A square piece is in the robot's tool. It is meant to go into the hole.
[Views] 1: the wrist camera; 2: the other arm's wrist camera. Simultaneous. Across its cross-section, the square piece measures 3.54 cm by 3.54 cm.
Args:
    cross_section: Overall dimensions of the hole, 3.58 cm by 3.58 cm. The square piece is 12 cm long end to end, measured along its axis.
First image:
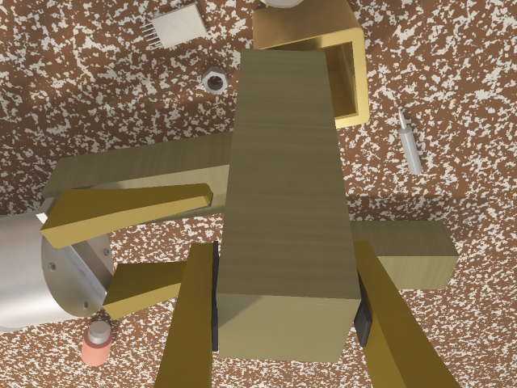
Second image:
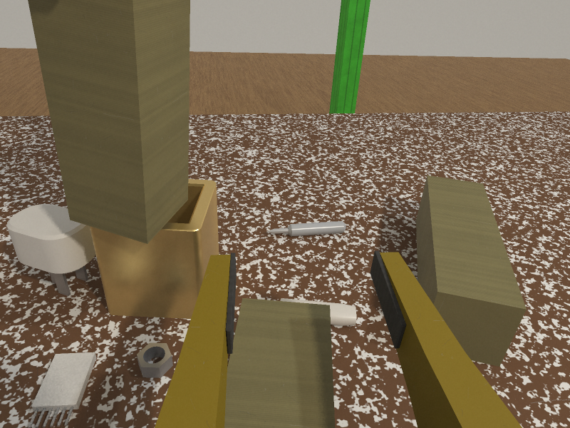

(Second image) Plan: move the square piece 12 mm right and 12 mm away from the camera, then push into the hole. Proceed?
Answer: Not yet. Swing the square piece's tail end 3° left and 6° away from the camera, pivoting on its tip. Twist it 15° counterclockwise, as seen from its tail end. Then make that move, and push it straight in.

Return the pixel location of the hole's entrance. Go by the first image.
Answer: [314, 88]

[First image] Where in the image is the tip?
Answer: [280, 86]

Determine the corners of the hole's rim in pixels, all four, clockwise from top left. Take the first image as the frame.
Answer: [269, 61], [349, 43], [356, 114], [283, 128]

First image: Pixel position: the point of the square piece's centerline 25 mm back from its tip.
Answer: [280, 119]

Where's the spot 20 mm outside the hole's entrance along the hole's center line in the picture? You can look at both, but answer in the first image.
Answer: [320, 110]

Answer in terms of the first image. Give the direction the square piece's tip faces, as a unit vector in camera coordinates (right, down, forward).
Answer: [0.03, -0.72, 0.70]

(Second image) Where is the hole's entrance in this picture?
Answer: [158, 200]

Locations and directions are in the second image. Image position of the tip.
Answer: [132, 209]

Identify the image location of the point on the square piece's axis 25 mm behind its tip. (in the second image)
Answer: [128, 159]

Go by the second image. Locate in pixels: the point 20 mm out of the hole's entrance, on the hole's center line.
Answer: [153, 161]

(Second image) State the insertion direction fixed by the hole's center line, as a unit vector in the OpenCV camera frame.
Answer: [-0.05, 0.86, 0.51]

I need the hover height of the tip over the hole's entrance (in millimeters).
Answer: 4 mm

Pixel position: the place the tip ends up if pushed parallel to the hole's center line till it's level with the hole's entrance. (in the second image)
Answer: [133, 216]

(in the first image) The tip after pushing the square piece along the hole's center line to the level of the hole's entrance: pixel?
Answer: [279, 82]
